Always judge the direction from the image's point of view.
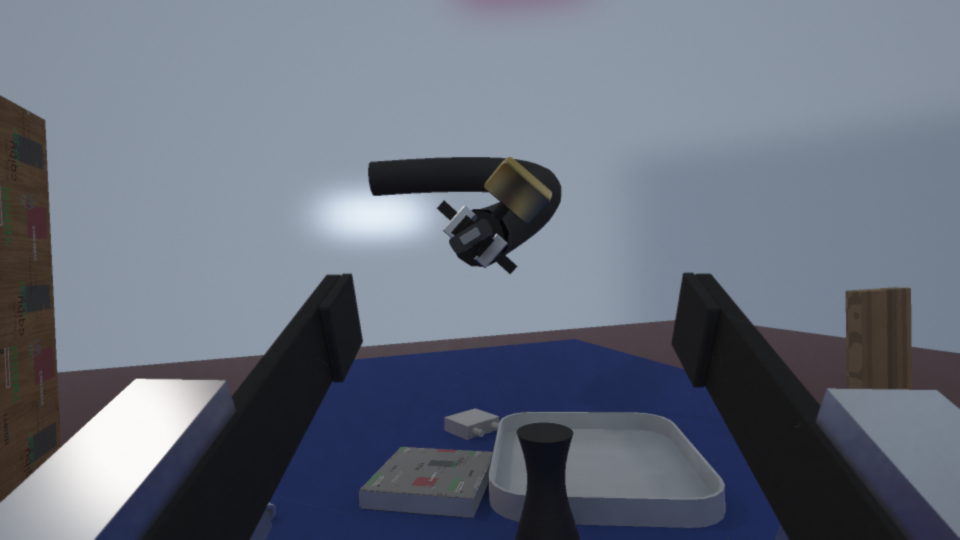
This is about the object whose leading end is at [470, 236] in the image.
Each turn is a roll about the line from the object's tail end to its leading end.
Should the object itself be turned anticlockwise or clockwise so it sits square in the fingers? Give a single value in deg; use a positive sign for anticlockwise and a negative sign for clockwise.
17
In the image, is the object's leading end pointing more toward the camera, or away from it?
toward
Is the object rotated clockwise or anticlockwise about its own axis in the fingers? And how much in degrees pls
17° clockwise
